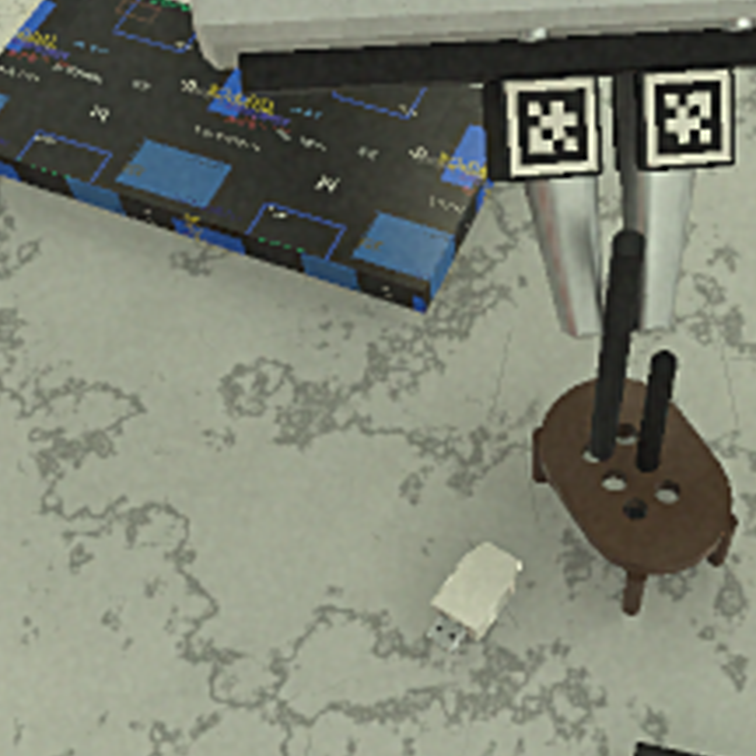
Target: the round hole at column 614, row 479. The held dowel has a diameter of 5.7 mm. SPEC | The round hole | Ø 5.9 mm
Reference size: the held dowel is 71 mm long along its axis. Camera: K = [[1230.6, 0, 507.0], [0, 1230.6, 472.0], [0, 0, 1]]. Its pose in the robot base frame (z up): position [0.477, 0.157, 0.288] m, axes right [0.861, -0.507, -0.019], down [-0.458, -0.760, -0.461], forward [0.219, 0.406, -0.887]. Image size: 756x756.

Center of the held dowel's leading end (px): (601, 449)
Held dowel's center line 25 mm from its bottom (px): (609, 388)
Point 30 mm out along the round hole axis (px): (622, 416)
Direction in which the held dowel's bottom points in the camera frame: [0.00, 0.47, 0.88]
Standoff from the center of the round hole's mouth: 26.5 mm
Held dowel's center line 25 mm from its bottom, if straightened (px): (607, 389)
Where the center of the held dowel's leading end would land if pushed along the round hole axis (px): (596, 503)
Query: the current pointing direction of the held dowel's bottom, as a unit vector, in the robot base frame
[-0.02, 0.00, -1.00]
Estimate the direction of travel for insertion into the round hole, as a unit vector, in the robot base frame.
[0.00, 0.00, -1.00]
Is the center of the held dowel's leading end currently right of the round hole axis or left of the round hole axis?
Left
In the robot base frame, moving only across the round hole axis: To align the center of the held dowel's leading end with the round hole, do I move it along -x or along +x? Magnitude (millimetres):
7.2 mm +x
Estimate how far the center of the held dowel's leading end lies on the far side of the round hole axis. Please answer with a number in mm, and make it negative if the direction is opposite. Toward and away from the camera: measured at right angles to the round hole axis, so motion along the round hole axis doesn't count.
-6.8
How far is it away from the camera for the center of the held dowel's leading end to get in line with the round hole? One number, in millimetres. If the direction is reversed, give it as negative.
+6.8
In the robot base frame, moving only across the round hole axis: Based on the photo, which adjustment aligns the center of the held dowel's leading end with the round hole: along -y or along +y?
+y
